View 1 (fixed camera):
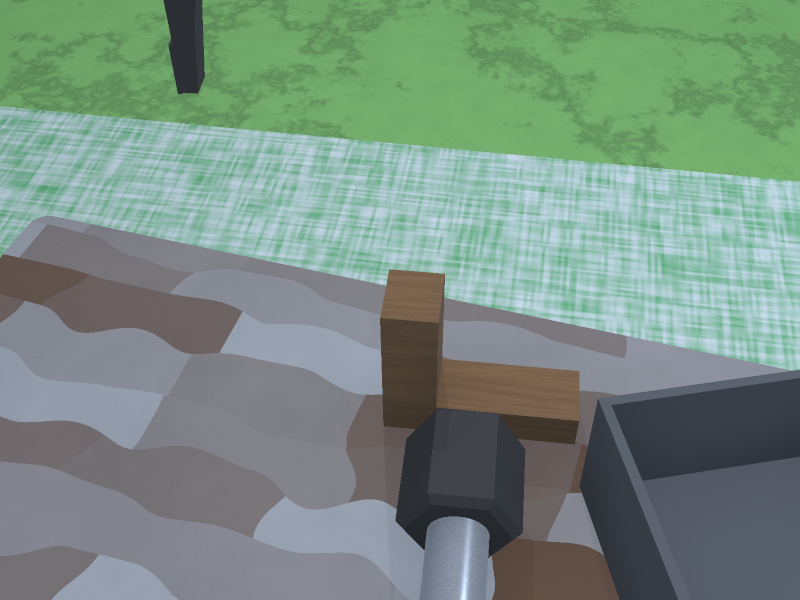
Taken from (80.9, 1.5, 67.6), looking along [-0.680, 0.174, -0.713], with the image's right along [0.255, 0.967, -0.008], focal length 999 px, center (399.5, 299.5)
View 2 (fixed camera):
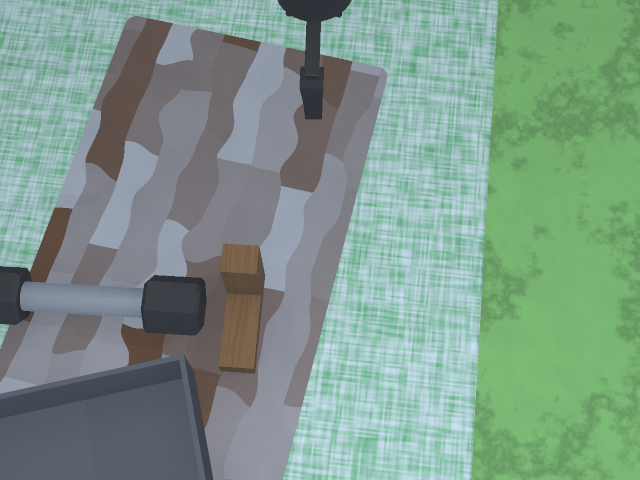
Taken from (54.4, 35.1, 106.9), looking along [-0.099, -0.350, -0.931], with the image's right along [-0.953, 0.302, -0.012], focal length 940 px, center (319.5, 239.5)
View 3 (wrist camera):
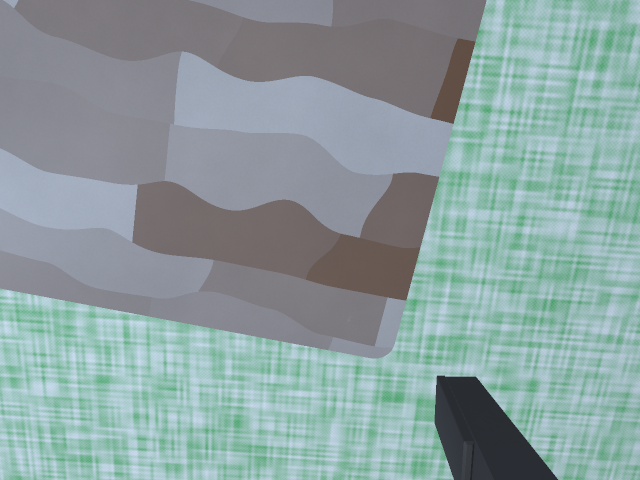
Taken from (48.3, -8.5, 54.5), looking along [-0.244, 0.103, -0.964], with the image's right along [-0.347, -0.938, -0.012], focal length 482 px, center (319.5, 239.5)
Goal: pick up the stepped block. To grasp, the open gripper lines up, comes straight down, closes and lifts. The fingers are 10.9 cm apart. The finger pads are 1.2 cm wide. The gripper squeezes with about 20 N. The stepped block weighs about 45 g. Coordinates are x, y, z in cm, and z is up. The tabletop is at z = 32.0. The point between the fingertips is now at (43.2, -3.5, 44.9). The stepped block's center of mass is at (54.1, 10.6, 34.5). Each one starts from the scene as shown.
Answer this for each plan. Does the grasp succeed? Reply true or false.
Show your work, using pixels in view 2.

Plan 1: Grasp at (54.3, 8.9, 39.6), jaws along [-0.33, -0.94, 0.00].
Open fingertips: (223, 325) and (232, 191)
Their height above the table: 7.6 cm
Way in: clear.
Between the pads: nothing. They close 0.6 cm short of it.
Answer: false

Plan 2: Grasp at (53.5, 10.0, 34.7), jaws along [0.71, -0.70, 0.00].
Open fingertips: (188, 258) and (306, 316)
Their height above the table: 2.7 cm
Way in: clear.
The fingers overlap it by 4.4 cm from their tips.
Width at the pads: 3.1 cm
Once gripped, the pads press on it about 10° from head-on.
Weight: about 45 g
Center of mass: (242, 296), 0.9 cm horizontally from the middle of where it's gripped
The pads can hold that.
Answer: true

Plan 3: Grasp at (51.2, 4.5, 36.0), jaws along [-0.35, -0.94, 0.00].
Open fingertips: (249, 276) and (259, 153)
Their height above the table: 4.0 cm
Way in: a finger hits the stepped block at (253, 265).
Answer: false
